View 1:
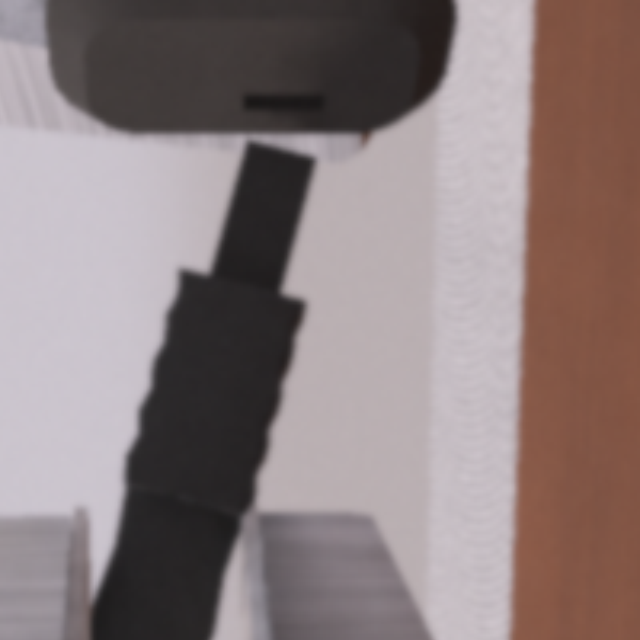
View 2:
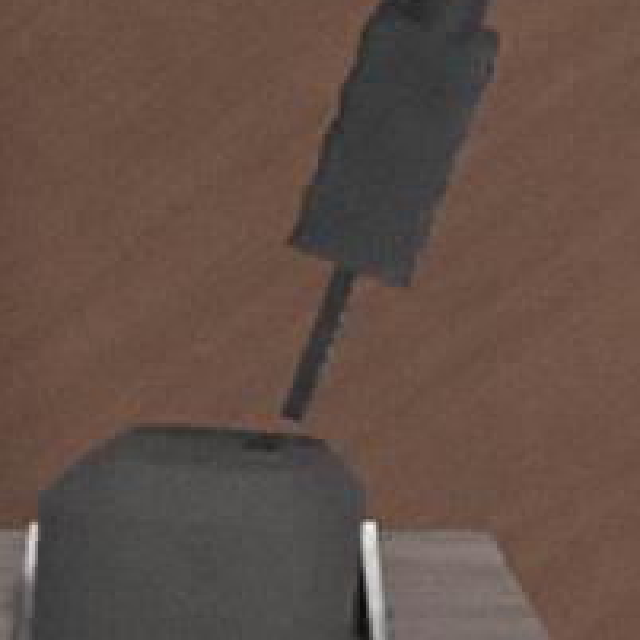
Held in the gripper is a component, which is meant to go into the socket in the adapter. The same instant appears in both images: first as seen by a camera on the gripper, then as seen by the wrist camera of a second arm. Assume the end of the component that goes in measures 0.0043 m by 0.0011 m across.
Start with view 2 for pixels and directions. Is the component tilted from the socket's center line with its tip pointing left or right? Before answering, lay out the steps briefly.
Tip at x=296, y=406
20 mm back along its center line: x=427, y=55
If it were straight, that would be at x=323, y=31
The difference has a component of 100.7 px right
At about 19.5 px/mm, that's 100.7 / 19.5 = 5.2 mm
Its back end leans asin(5.2 / 20) = 15° that way, so its tip points left
Final answer: Left
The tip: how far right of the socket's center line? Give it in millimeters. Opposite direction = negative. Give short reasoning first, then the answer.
Tip at x=296, y=406, socket at x=261, y=446
Gap along the axis ≈ 2.3 mm
Pushed straight in, it lands at x=293, y=449
Its miss has a component of 31.8 px right
Scale that way ≈ 18.74 px/mm
Offset = 31.8 / 18.74 = 1.7 mm
Final answer: +1.7
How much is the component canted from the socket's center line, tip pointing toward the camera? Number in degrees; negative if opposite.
-17
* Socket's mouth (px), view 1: x=283, y=102
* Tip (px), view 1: x=281, y=150
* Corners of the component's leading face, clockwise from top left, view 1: x=246, y=138, x=317, y=156, x=316, y=162, x=246, y=144
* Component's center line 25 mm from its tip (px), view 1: x=169, y=558
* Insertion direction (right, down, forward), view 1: [-0.01, -0.86, 0.51]
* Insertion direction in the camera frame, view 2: [-0.07, 1.00, 0.02]
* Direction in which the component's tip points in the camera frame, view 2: [-0.31, 0.90, 0.32]
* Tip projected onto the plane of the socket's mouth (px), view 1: x=280, y=119
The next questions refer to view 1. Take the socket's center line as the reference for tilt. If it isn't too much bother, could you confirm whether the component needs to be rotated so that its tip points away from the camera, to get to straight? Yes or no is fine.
Yes
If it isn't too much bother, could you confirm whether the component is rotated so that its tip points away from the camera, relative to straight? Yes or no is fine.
No
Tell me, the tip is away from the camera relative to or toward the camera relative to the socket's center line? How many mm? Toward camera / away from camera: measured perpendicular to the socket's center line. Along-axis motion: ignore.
Away, 1.7 mm
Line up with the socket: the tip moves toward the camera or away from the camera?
Toward
